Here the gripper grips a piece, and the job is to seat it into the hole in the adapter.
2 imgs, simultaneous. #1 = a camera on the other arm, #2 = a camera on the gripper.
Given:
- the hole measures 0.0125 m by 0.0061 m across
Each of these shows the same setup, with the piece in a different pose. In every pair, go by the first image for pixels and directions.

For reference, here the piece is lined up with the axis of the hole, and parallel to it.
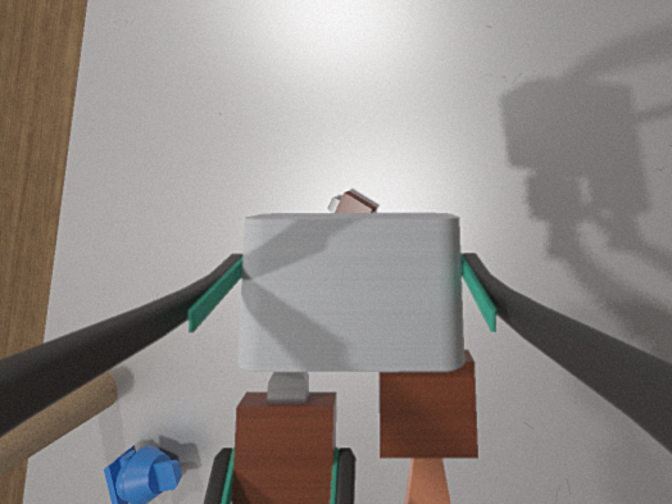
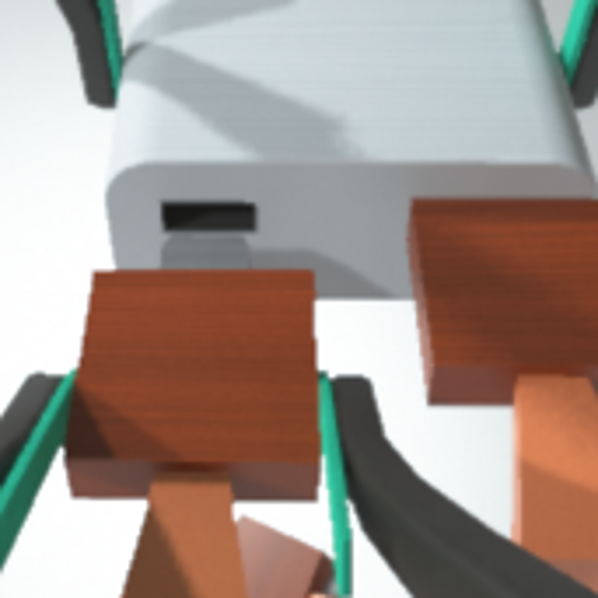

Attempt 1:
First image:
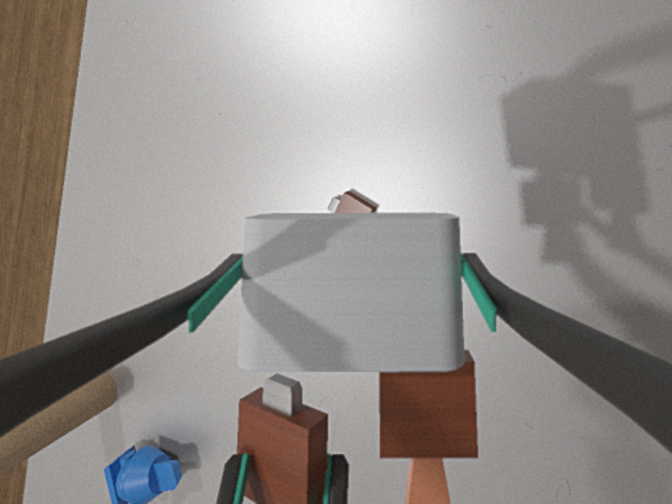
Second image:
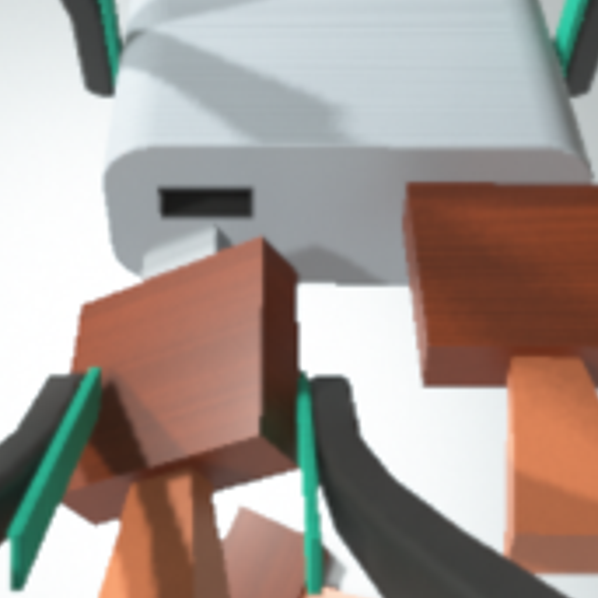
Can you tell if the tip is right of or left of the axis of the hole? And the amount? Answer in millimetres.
left, 1.6 mm

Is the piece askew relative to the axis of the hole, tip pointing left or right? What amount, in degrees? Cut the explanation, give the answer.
0°
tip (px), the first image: (283, 380)
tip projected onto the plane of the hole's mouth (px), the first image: (284, 355)

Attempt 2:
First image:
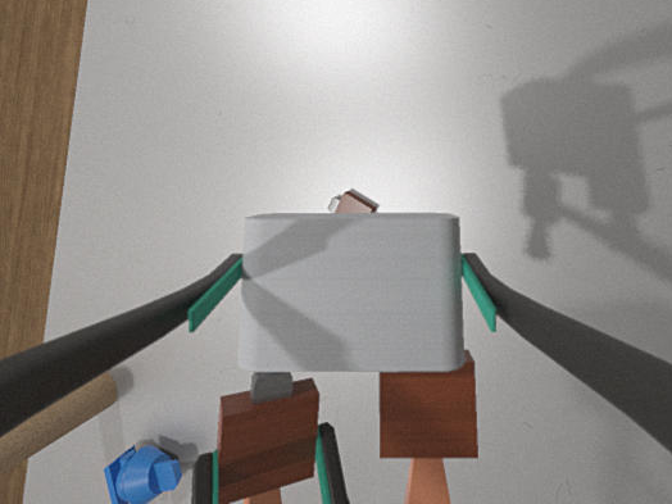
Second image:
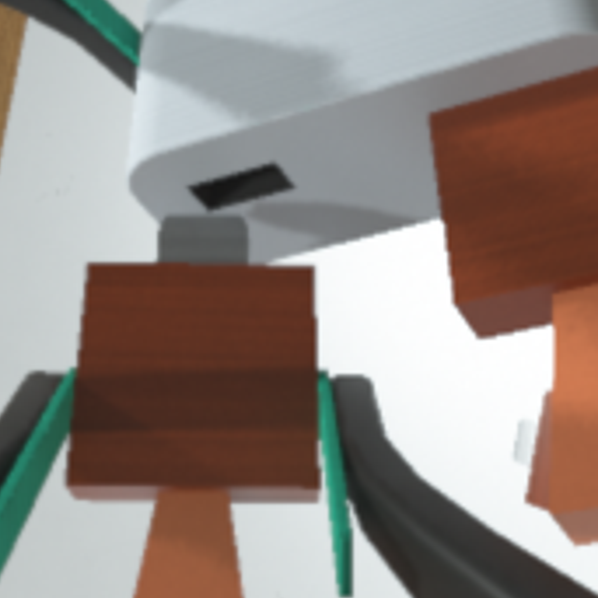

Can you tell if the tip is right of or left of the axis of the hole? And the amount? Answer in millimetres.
left, 4.6 mm

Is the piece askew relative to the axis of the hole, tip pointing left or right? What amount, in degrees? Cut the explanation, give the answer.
right, 2°
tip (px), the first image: (272, 371)
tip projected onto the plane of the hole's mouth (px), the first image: (273, 356)

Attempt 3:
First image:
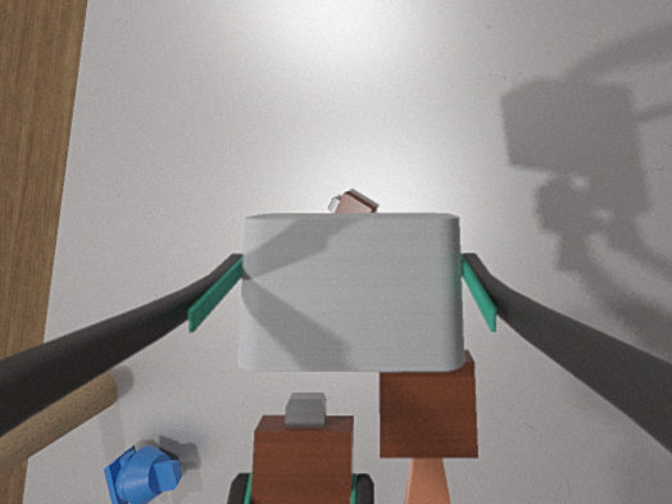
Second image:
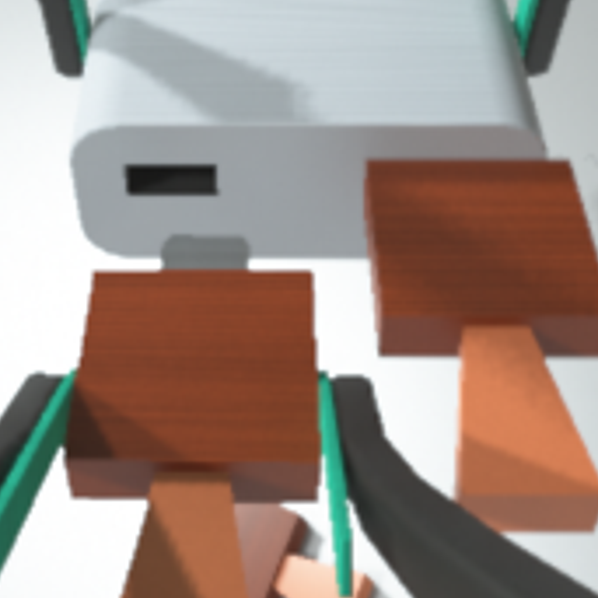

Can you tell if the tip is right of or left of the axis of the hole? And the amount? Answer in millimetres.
right, 5.2 mm

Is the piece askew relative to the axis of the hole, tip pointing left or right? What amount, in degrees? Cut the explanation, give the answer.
right, 1°
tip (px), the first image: (306, 395)
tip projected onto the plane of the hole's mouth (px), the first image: (307, 355)

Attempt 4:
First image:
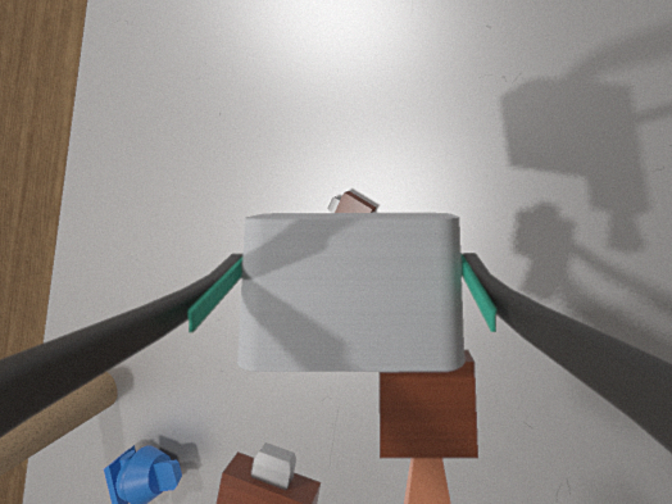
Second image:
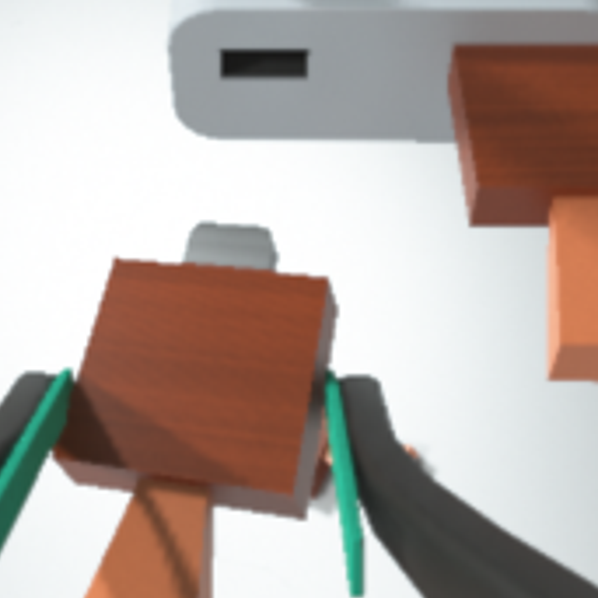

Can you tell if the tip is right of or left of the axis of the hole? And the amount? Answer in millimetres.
left, 2.6 mm

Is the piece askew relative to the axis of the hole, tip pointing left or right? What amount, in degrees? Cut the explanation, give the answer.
right, 9°

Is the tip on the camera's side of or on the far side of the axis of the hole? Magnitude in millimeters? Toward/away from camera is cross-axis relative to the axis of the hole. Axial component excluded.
far side, 2.9 mm
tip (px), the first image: (277, 452)
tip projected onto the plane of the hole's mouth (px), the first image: (280, 352)
